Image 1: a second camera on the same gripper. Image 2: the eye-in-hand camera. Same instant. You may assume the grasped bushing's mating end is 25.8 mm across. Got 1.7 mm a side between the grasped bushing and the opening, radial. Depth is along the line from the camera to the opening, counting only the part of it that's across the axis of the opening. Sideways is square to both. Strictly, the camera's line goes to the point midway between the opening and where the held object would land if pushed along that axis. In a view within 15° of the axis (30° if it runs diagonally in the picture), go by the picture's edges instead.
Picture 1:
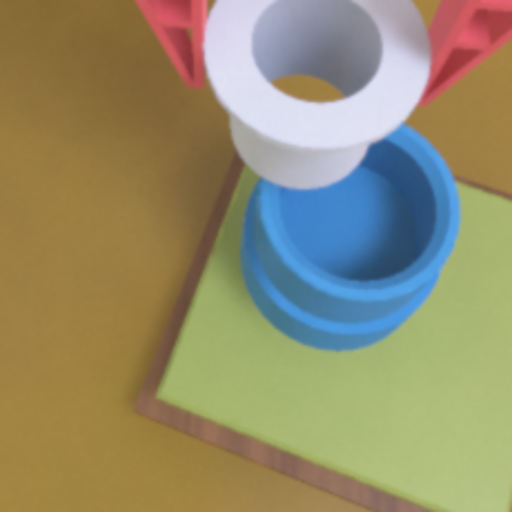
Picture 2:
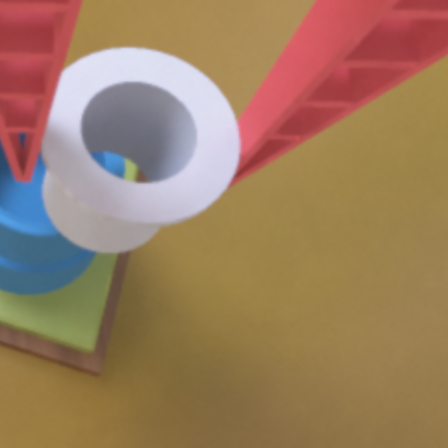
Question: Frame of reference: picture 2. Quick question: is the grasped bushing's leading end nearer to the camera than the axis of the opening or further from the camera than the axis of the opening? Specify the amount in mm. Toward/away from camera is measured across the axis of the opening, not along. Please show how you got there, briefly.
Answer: Picture 2: leading end at x=104, y=194, opening at x=42, y=158
Picture 1: leading end at x=300, y=123, opening at x=359, y=199
Let g be the gap along the axis, d the offset away from picture 2's camera, and s the offset to the right in picture 2
s ≈ 15.1 mm
In picture 2 it looks -4.0 mm out along the axis: 0.47 g + 0.88 d - 0.08 s = -4.0
In picture 1 it looks 7.8 mm out along the axis: 0.38 g - 0.92 d - 0.06 s = 7.8
Solving: g = 6.6 mm, d = -6.7 mm
Answer: 6.7 mm nearer
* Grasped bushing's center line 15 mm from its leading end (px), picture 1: x=308, y=84
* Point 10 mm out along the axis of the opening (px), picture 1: x=368, y=180
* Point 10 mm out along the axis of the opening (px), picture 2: x=48, y=137
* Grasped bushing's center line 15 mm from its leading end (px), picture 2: x=121, y=163
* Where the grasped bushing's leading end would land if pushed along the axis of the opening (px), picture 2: x=98, y=207
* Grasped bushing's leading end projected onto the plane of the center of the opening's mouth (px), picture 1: x=296, y=137
